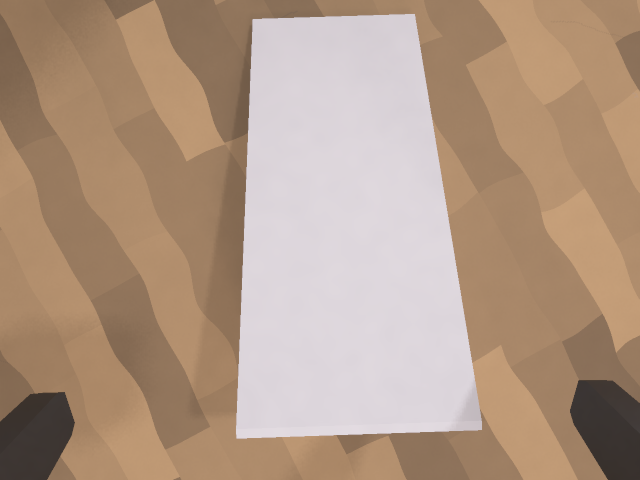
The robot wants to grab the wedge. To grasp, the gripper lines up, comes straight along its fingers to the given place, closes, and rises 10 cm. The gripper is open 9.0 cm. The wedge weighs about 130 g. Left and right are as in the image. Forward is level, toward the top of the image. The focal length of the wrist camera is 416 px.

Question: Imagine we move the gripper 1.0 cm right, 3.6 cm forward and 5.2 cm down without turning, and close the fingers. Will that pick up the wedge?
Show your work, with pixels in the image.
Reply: Open fingertips: (207, 226) and (501, 220)
Their height above the table: 0.9 cm
Way in: clear.
The fingers overlap it by 3.1 cm from their tips.
Width at the pads: 5.2 cm
Once gripped, the pads press on it head-on.
Weight: about 130 g
Center of mass: (344, 245)
The pads can hold that.
Answer: Yes.
